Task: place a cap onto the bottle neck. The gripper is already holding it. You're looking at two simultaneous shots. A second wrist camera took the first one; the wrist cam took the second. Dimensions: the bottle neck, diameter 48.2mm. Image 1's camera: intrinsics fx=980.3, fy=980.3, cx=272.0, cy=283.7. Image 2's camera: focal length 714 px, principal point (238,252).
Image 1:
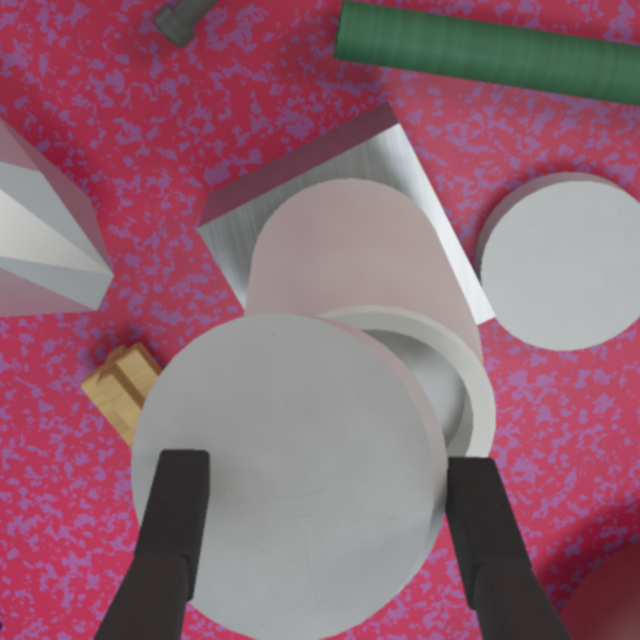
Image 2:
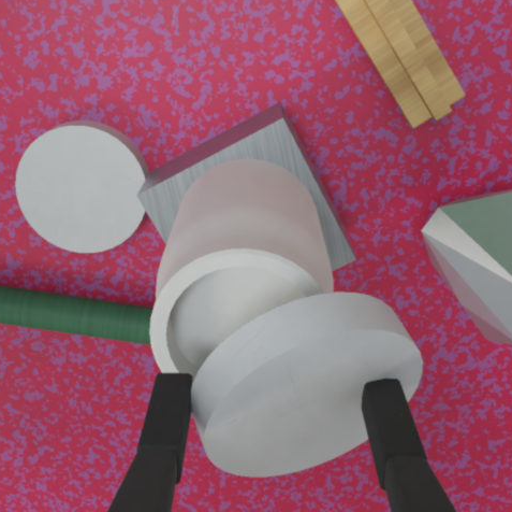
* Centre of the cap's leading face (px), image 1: (296,468)
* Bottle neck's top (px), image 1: (368,425)
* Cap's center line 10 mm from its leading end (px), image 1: (275,474)
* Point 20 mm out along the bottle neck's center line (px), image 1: (375,482)
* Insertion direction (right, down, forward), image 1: [0.03, -0.34, 0.94]
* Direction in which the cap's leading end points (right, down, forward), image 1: [0.37, 0.07, 0.93]
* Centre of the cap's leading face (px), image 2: (297,371)
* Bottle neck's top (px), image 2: (242,337)
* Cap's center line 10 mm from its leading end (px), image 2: (314,405)
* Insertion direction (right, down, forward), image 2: [0.03, -0.36, 0.93]
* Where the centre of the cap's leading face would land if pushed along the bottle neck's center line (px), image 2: (294,339)
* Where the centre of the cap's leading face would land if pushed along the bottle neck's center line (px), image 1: (297,423)

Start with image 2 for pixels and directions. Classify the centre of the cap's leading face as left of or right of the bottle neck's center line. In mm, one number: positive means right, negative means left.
13.3

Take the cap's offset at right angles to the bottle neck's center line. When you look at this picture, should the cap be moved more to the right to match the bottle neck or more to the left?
left

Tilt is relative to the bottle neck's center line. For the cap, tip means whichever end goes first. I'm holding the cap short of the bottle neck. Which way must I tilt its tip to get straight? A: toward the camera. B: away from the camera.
B

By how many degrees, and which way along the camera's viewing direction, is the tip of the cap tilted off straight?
25° toward the camera

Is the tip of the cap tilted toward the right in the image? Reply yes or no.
no

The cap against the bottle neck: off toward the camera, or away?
away

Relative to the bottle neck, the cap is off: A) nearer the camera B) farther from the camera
B

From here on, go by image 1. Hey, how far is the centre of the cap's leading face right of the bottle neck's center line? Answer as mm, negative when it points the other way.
-13.3

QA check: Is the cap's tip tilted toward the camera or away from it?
The tip is tilted 25° away from the camera.

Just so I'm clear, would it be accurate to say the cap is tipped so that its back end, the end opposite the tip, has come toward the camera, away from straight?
Yes
